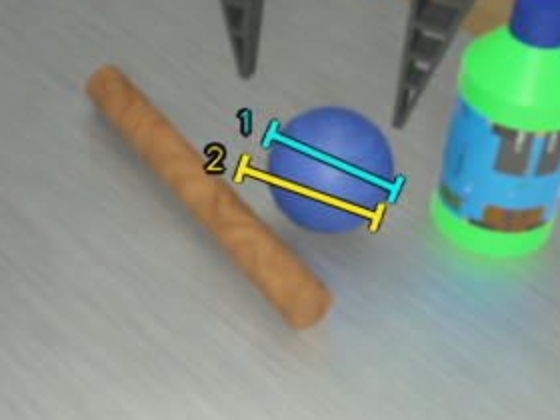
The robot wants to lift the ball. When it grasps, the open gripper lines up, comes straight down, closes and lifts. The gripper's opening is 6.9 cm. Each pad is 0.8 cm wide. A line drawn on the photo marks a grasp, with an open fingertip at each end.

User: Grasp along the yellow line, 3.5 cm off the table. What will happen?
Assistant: It slips out as the fingers close.
